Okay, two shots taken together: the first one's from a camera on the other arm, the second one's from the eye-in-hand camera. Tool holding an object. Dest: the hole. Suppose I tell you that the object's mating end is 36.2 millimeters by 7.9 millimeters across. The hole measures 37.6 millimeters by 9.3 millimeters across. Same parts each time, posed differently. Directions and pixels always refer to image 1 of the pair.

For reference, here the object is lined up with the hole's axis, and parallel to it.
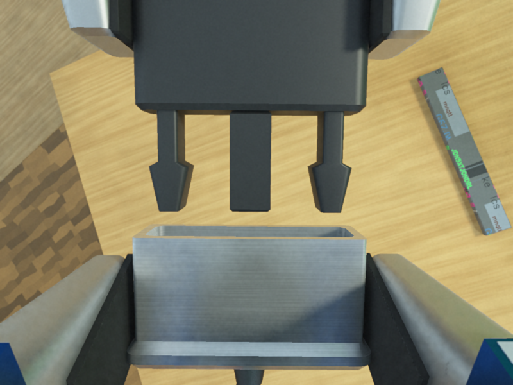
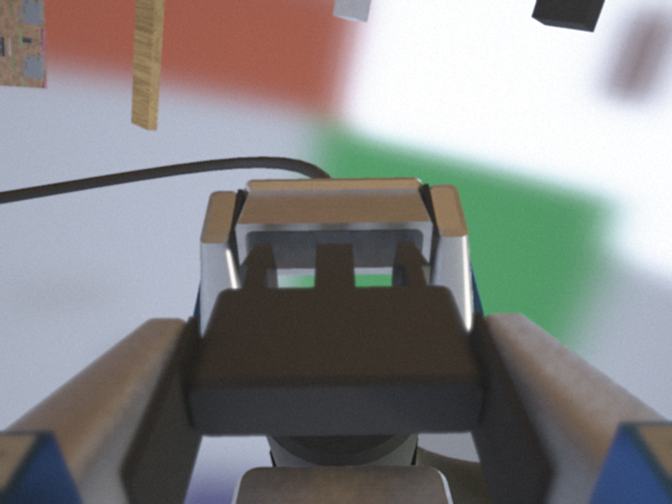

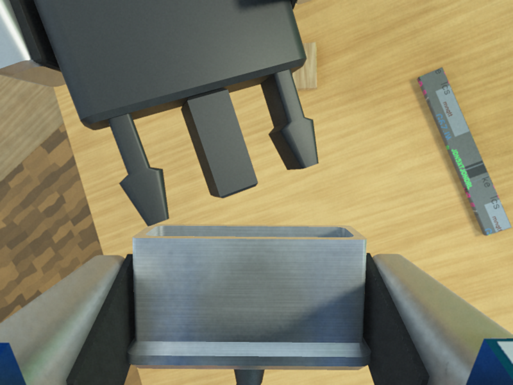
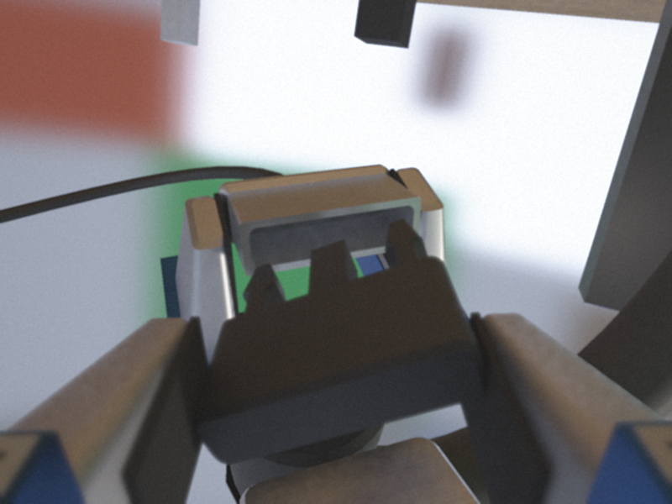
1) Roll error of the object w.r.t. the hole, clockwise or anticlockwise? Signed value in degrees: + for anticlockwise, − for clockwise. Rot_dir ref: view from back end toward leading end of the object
20
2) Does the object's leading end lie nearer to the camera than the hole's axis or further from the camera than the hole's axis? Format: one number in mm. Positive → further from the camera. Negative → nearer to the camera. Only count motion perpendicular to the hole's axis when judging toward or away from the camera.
-1.4
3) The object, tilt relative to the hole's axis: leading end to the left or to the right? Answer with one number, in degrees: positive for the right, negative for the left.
18
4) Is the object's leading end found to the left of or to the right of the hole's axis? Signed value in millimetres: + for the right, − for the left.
-3.0
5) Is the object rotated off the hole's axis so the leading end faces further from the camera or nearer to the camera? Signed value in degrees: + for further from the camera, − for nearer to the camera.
1
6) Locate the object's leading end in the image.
(234, 191)
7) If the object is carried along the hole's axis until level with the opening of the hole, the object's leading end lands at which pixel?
(234, 232)

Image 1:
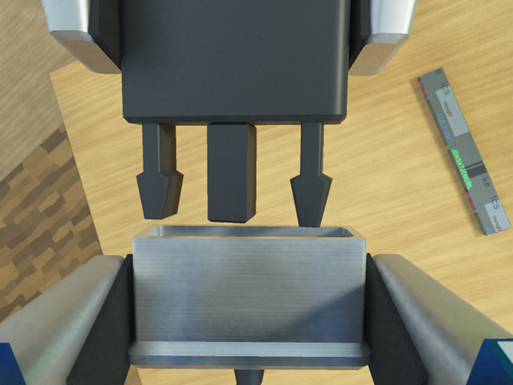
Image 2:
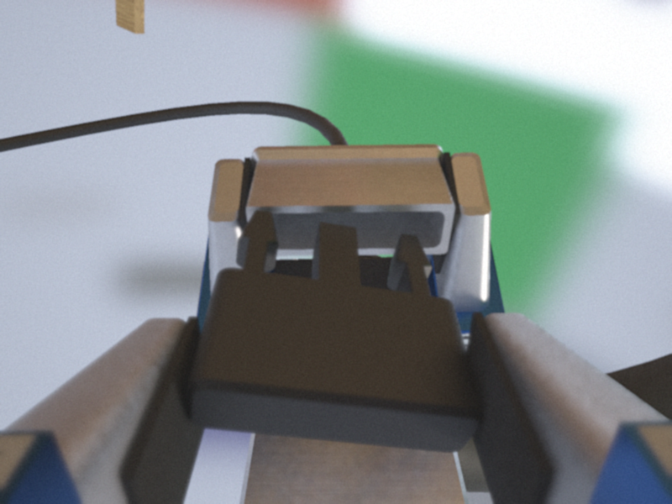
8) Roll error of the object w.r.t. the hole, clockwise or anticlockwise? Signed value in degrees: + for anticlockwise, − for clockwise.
-12
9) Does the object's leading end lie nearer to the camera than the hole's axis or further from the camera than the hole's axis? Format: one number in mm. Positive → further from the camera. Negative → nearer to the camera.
0.0
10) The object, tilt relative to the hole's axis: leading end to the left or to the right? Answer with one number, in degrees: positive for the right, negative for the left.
0
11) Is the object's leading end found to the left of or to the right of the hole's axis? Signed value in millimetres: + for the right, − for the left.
-3.3
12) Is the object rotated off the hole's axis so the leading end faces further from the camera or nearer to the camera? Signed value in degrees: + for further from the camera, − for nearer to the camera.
0
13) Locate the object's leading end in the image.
(232, 219)
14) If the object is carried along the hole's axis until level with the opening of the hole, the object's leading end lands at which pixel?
(232, 231)

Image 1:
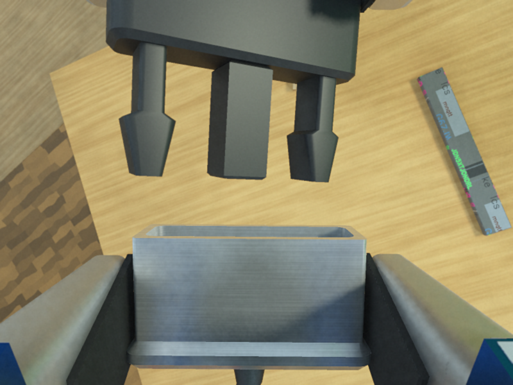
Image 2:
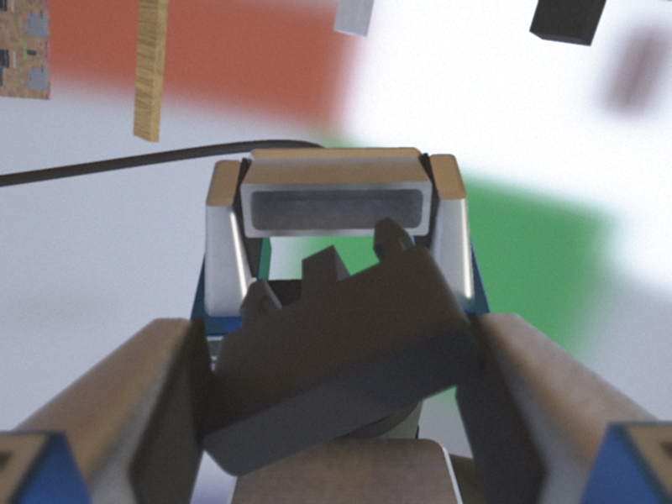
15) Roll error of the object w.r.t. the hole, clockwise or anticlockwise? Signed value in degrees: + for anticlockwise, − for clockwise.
26
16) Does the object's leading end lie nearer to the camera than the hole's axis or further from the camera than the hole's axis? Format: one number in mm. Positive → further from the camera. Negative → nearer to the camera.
-8.0
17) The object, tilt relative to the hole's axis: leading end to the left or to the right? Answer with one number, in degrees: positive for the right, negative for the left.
-3
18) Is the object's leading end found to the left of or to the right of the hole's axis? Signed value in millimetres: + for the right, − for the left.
-2.6
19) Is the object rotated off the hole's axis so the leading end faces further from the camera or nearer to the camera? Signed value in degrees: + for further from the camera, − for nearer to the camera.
-1
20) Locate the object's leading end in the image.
(235, 177)
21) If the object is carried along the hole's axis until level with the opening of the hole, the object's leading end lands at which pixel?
(235, 241)

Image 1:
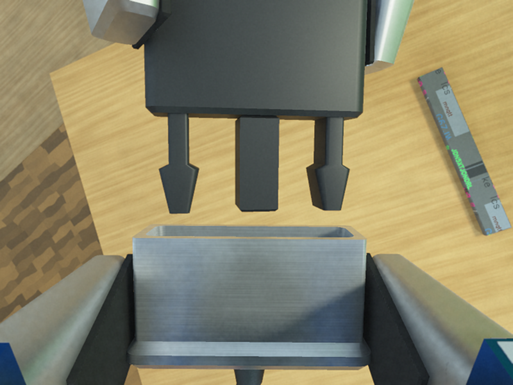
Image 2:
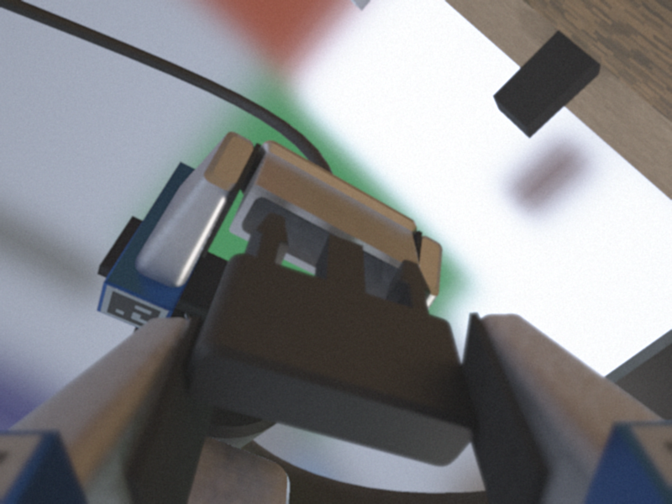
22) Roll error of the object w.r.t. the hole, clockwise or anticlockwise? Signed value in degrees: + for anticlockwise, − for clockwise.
10
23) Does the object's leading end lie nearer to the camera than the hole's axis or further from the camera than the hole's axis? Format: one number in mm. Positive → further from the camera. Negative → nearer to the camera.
3.1
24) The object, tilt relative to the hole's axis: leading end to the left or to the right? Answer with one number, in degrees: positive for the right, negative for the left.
0
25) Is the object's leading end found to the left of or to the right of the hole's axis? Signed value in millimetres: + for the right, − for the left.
1.0
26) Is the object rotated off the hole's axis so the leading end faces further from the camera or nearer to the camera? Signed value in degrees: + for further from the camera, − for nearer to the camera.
0
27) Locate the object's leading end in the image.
(255, 208)
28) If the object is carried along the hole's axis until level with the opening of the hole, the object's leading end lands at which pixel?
(255, 227)

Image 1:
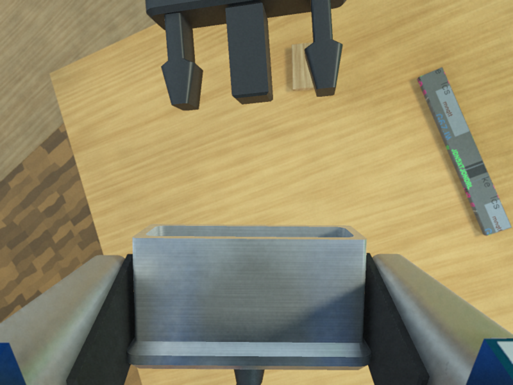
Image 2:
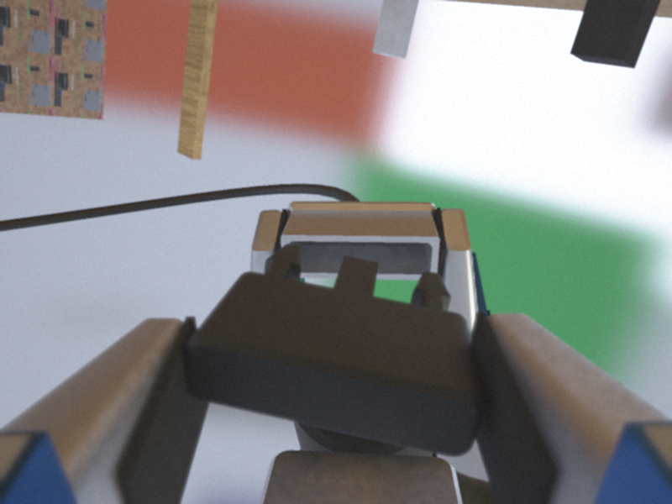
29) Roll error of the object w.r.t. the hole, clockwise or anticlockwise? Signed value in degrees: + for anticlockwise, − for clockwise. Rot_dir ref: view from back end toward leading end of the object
-9
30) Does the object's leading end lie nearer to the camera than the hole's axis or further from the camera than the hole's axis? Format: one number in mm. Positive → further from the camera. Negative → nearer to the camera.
8.4
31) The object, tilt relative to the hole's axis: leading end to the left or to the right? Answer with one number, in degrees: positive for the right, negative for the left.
5
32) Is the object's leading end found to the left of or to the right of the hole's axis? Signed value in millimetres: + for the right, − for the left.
0.5
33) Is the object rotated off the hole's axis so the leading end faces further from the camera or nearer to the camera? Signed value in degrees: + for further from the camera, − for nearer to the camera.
-4
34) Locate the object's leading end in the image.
(253, 100)
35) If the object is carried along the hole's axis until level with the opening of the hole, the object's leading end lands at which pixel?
(252, 222)
